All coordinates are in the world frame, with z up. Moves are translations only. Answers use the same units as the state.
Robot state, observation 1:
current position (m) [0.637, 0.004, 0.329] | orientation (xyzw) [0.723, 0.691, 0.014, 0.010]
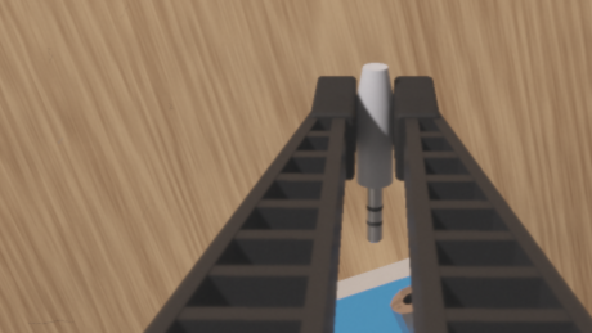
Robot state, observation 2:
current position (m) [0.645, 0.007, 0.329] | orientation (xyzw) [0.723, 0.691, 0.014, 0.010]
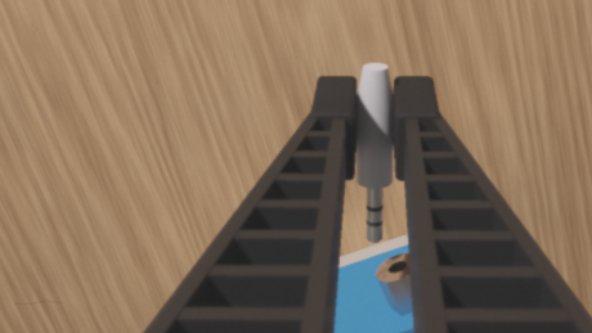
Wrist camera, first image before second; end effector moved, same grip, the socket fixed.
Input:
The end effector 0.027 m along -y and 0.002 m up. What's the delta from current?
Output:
[0.000, -0.027, 0.002]
